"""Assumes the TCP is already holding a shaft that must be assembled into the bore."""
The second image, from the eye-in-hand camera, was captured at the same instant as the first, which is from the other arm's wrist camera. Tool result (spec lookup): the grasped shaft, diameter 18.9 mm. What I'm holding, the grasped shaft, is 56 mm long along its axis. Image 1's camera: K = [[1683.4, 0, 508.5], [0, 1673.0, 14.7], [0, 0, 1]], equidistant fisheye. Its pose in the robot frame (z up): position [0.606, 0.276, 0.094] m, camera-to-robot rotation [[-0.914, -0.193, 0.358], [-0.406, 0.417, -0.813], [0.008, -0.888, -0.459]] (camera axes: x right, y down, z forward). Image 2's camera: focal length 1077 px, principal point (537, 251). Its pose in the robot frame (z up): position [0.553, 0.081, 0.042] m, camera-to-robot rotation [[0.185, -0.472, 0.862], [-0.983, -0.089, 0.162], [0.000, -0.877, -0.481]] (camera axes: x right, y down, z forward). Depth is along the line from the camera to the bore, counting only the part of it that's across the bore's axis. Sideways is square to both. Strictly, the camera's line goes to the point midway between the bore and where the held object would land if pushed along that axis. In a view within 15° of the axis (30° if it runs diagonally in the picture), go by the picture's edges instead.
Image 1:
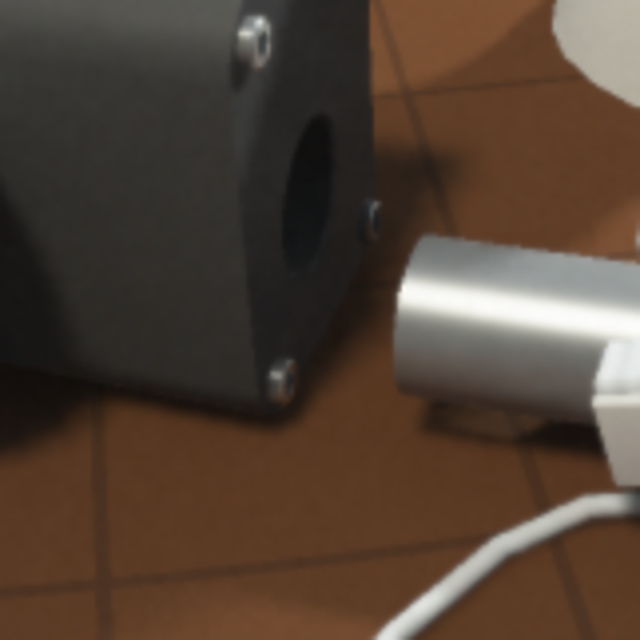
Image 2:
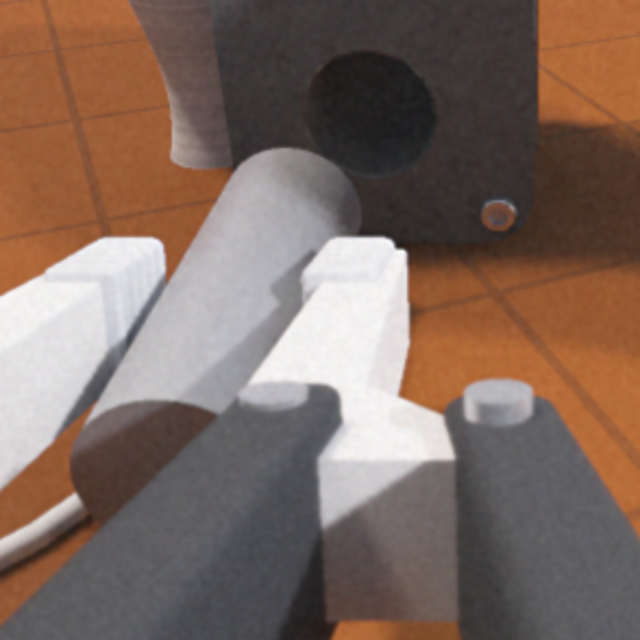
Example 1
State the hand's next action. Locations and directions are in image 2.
Move the shaft 4.8 mm to the right and 11.1 mm nearer to the camera. Then slide it straight in.
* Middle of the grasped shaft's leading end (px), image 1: (416, 315)
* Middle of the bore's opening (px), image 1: (311, 197)
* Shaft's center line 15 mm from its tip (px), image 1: (544, 334)
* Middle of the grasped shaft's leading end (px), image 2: (293, 210)
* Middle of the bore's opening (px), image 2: (369, 115)
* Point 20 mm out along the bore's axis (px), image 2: (348, 172)
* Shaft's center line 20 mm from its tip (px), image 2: (260, 284)
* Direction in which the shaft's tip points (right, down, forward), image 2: [0.00, -0.48, 0.88]
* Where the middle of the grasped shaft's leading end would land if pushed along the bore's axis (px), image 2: (313, 165)
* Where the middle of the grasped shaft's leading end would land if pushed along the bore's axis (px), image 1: (290, 294)
